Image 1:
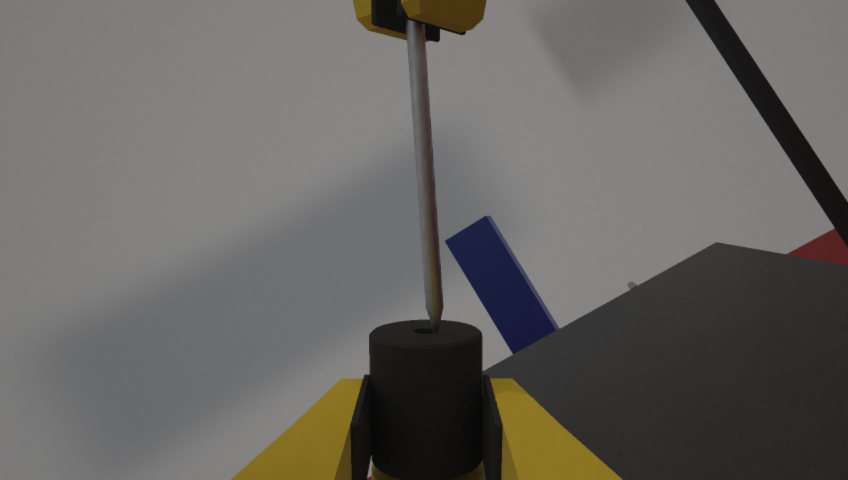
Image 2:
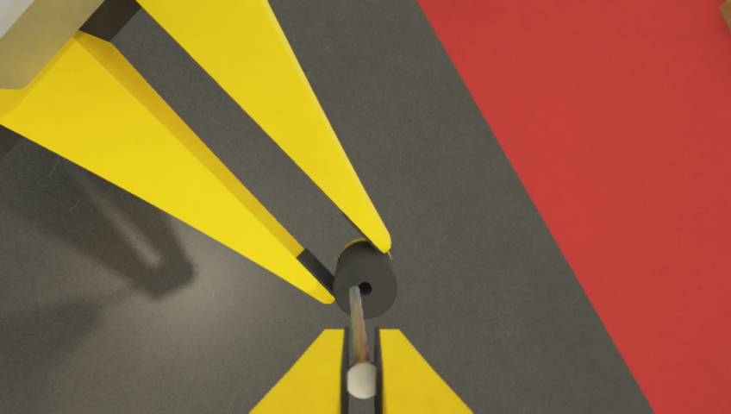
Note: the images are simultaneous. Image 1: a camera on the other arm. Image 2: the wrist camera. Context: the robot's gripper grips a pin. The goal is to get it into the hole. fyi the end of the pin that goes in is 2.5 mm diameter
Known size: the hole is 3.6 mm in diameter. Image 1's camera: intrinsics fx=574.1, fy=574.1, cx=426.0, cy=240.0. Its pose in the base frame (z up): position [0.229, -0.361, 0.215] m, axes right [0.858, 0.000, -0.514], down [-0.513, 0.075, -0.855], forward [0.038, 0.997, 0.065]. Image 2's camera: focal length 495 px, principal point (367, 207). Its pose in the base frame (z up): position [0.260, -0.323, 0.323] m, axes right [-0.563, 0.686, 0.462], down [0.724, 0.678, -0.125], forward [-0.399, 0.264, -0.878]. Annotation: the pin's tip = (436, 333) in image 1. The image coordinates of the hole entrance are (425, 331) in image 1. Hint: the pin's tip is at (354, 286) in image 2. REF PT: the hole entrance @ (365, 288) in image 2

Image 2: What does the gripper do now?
Tilt the pin's rear end 3° left and 2° away from the camera, pivoting on its tip. Shift the pin 3 mm right and 1 mm away from the camera. Then push it straight in.
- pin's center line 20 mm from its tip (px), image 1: (426, 193)
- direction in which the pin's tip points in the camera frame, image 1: [0.07, 1.00, 0.07]
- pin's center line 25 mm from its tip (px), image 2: (357, 320)
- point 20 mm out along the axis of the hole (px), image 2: (365, 317)
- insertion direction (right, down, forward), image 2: [-0.01, -0.15, 0.99]
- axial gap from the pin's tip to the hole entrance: 0 mm
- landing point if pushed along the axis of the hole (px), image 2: (354, 286)
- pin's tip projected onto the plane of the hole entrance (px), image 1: (436, 334)
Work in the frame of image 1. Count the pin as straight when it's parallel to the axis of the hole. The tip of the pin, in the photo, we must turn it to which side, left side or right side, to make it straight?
left
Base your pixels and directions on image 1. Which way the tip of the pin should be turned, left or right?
It should be turned to the left.
